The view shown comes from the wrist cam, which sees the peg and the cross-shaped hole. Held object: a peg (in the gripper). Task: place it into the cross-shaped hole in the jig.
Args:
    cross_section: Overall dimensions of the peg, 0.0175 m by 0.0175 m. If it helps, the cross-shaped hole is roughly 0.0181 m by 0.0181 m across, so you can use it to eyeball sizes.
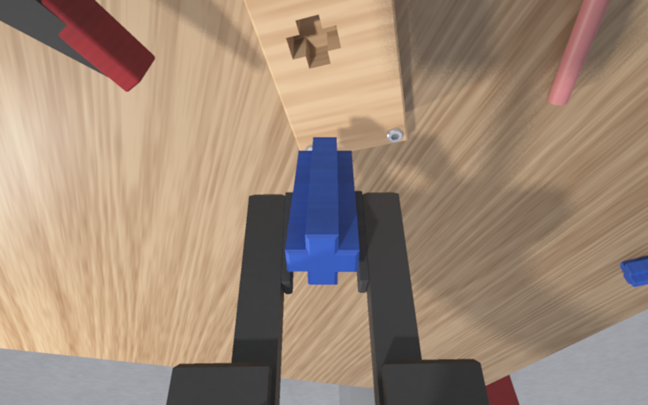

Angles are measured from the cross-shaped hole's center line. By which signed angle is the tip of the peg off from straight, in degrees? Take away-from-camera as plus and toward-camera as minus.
+9°
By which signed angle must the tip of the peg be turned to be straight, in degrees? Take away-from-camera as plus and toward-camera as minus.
-9°
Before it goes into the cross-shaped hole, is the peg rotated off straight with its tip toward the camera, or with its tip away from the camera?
It's rotated with its tip away from the camera.
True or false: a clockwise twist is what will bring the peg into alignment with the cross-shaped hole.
False
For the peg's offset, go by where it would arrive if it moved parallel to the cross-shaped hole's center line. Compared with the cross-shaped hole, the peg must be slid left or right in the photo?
Left
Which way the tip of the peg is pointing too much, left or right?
It points too much to the right.
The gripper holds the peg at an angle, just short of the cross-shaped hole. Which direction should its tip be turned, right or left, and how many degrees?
Left, 2 degrees
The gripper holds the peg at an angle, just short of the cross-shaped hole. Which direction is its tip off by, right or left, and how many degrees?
Right, 2 degrees
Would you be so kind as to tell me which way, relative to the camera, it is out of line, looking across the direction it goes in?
Away from the camera
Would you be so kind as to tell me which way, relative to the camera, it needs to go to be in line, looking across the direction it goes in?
Toward the camera
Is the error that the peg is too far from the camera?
Yes
